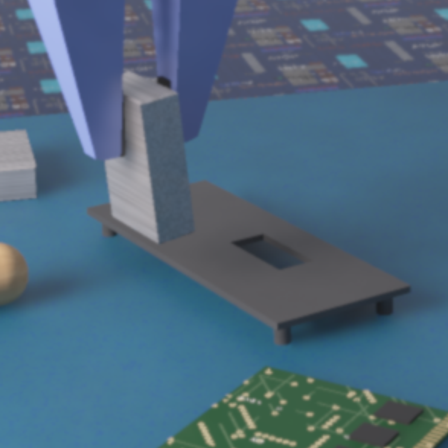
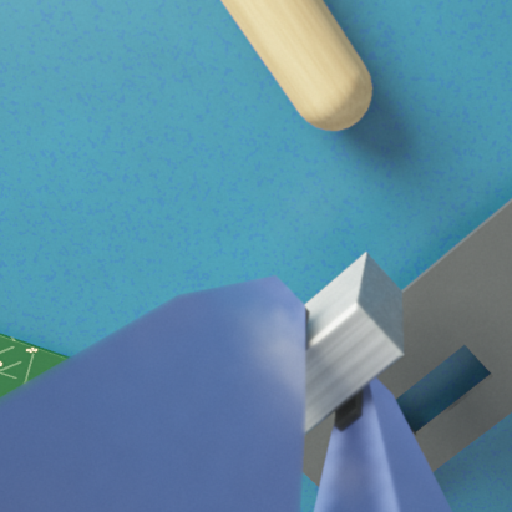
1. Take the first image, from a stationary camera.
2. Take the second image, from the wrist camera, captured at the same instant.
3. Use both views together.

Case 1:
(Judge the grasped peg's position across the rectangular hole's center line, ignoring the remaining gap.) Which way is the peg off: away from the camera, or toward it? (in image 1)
toward

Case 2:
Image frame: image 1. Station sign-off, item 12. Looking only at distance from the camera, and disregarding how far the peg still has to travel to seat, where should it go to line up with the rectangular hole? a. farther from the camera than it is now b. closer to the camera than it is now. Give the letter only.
a

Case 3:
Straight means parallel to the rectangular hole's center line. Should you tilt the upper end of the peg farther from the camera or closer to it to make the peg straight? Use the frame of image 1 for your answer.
farther

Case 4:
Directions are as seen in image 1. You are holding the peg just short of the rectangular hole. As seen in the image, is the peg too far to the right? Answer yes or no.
No

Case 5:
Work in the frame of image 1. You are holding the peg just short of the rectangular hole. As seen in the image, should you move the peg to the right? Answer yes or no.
Yes

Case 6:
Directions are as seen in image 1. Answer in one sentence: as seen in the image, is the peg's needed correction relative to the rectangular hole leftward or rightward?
Its needed correction is rightward.

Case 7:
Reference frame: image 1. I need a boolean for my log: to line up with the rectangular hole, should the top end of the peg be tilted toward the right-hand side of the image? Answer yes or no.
yes

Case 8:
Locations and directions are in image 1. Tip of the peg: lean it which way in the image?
Left
